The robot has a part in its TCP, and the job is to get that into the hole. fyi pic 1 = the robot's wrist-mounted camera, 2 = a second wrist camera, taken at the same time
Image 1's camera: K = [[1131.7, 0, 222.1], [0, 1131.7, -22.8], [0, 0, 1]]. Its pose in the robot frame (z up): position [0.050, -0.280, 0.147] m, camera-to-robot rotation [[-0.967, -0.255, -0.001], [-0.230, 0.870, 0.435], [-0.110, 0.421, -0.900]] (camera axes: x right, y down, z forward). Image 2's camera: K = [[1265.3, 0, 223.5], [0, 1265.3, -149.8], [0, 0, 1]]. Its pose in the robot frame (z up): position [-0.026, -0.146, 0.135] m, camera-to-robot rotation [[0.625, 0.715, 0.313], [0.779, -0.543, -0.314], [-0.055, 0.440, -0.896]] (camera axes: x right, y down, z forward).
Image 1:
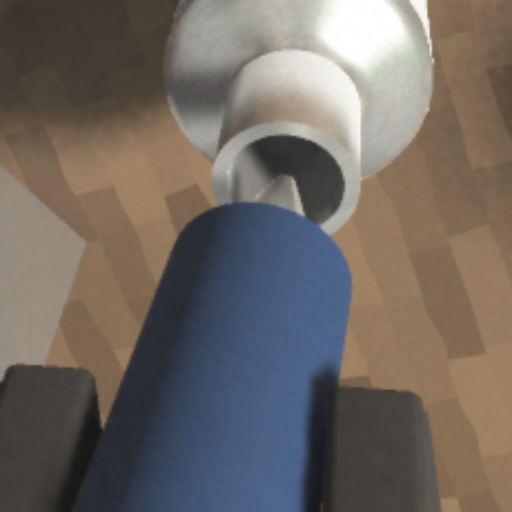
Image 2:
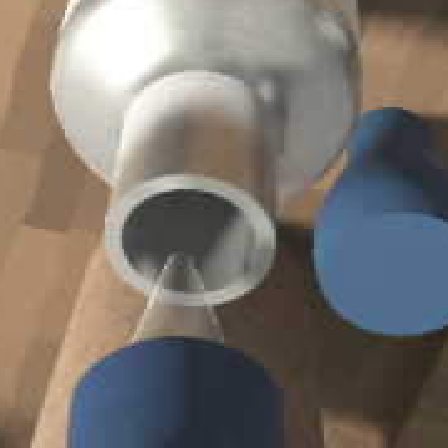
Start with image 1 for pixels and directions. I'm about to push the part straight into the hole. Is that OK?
Not yet. Swing the part's back end 5° to the right, pivoting on its tip. Shift the part 1.3 mm away from the viewer. Then slide it straight in.
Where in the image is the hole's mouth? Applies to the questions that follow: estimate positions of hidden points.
(285, 184)
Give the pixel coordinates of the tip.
(284, 183)
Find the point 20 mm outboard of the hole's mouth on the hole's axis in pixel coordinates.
(272, 308)
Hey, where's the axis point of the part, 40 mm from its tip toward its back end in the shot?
(207, 477)
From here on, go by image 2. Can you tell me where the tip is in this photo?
(180, 261)
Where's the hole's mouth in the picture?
(189, 242)
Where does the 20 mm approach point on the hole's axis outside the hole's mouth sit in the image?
(170, 418)
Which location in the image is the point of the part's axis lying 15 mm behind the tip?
(177, 398)
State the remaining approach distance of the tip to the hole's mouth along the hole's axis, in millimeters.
1.5 mm
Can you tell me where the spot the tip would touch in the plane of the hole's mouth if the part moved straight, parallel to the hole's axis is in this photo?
(181, 250)
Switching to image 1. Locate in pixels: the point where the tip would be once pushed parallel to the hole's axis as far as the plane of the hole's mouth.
(285, 175)
